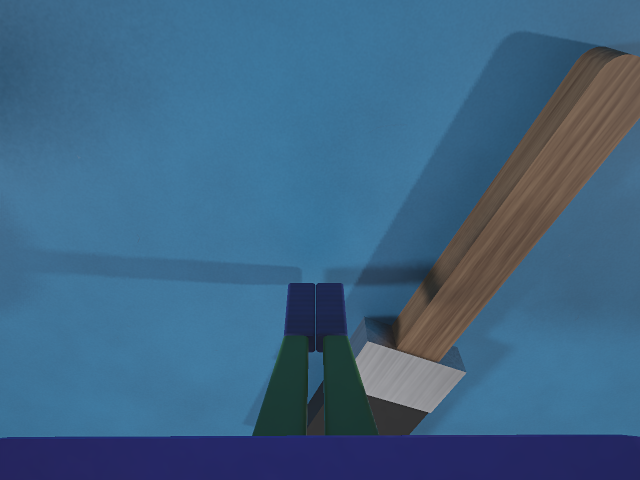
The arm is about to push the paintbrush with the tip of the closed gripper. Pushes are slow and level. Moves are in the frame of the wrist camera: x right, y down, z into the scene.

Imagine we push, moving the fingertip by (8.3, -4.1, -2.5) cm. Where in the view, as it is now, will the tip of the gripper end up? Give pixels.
(602, 159)

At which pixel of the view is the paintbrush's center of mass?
(419, 338)

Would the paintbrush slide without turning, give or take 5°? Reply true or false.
false

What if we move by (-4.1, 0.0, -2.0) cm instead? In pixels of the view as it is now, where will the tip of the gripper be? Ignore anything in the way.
(178, 299)

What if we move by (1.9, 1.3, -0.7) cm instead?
(373, 332)
